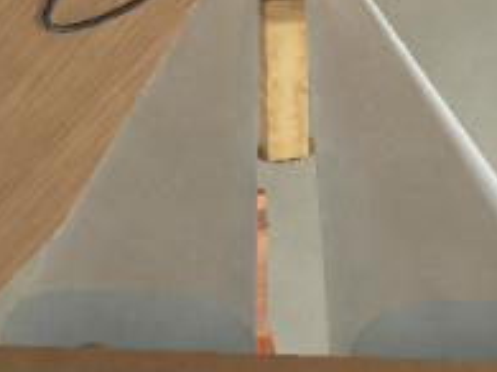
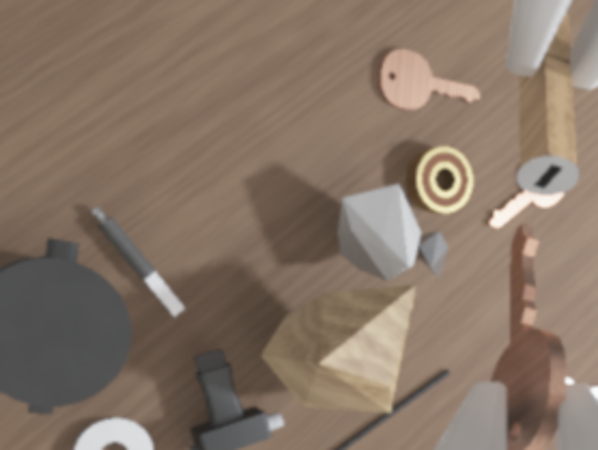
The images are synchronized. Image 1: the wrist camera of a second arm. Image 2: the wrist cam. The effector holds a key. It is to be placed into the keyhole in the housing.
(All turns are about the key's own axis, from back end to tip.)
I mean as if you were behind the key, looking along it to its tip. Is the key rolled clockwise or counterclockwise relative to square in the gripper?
Clockwise
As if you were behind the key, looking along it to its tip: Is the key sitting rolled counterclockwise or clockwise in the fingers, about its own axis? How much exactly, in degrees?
Clockwise, 28°
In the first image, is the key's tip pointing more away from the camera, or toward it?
Toward
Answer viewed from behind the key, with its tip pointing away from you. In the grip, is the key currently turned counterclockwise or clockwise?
Clockwise
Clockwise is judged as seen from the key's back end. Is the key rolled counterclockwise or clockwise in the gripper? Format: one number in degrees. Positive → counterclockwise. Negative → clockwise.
-28
